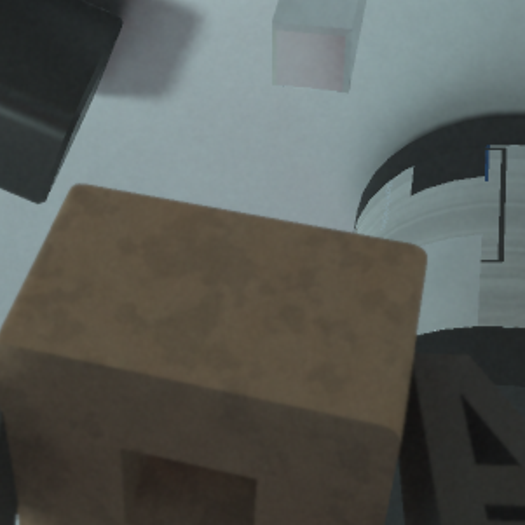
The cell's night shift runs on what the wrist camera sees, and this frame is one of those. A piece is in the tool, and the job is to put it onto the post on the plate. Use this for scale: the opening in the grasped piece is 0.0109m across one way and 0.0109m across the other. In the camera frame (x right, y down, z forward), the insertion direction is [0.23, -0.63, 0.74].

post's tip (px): (309, 61)
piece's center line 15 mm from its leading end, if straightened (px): (204, 469)
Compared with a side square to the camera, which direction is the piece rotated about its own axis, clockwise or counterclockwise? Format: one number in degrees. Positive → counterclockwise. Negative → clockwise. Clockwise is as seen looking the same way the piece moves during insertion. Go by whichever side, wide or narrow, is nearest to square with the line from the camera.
9
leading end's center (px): (238, 330)
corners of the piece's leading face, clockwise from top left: (68, 178), (430, 244), (388, 465), (88, 398)
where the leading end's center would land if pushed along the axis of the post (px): (305, 60)
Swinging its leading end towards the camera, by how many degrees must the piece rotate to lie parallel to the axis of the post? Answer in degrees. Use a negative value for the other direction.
-1
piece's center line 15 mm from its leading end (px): (197, 468)
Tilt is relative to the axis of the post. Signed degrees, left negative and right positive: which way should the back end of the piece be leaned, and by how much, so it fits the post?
+2°
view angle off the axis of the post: 37°
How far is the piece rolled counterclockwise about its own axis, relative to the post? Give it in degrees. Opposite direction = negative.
-3
